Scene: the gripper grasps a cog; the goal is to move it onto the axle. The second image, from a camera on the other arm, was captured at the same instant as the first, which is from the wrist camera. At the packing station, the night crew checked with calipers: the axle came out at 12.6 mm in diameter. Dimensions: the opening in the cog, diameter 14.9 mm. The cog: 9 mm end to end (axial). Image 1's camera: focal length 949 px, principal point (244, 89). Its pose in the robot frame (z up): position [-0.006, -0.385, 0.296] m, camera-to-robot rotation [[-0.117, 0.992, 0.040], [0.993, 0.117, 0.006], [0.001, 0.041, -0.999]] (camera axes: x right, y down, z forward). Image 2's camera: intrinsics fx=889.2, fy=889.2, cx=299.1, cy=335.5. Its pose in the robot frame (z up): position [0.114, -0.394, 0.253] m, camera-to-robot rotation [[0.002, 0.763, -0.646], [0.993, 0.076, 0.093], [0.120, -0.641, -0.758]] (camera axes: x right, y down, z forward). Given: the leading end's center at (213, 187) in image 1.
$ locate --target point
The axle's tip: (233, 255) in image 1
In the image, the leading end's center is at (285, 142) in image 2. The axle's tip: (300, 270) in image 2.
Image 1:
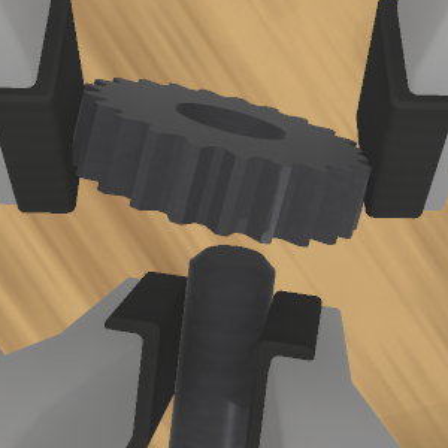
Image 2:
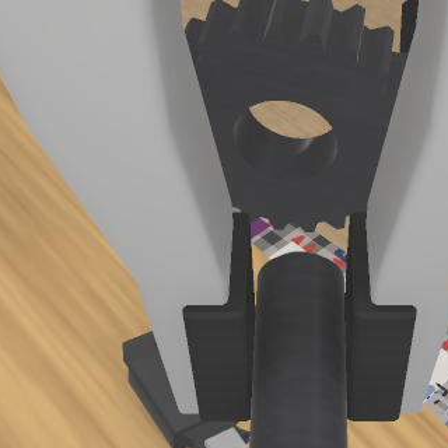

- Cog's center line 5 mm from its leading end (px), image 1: (223, 150)
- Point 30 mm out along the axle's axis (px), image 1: (258, 49)
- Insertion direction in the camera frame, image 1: [-0.12, 0.98, 0.15]
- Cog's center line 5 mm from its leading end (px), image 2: (290, 118)
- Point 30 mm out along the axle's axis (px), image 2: (302, 126)
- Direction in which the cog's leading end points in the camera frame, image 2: [-0.15, 0.81, -0.56]
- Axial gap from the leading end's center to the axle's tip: 13 mm
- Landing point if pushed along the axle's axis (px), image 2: (283, 211)
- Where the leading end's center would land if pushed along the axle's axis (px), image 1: (202, 283)

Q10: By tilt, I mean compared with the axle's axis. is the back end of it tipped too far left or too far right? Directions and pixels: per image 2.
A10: right

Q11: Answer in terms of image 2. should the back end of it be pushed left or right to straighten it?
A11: left

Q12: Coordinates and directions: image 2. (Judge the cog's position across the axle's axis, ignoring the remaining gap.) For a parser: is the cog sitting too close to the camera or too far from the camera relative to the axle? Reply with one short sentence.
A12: It is too close to the camera.

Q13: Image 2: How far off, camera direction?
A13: 13 mm too close to the camera.

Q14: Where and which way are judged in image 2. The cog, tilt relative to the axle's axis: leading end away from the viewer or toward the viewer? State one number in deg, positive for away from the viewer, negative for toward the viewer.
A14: -1
